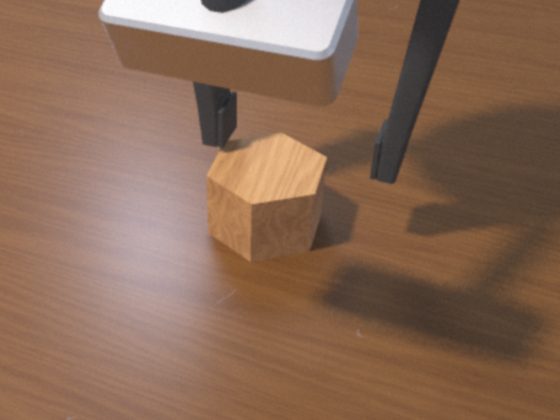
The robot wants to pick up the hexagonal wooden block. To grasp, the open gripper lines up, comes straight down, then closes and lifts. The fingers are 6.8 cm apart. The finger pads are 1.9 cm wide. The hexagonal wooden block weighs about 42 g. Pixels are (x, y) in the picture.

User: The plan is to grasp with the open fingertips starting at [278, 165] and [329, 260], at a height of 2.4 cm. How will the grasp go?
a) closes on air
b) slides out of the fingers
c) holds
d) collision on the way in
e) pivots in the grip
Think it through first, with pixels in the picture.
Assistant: Way in: a finger hits the hexagonal wooden block at [297, 146].
Answer: d
